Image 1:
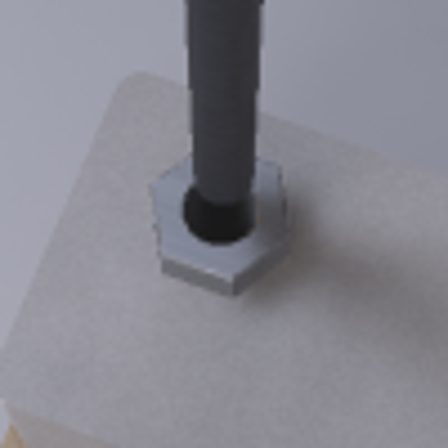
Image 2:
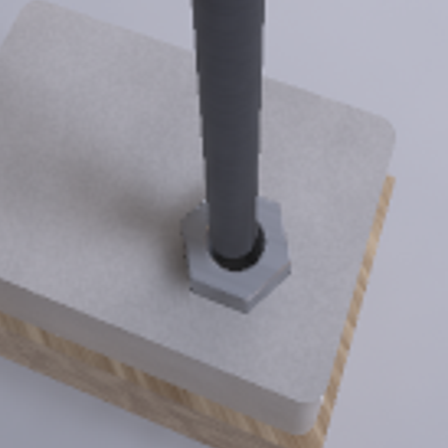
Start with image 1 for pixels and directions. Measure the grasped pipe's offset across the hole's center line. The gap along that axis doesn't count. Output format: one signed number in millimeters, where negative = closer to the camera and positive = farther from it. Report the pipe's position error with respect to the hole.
1.1
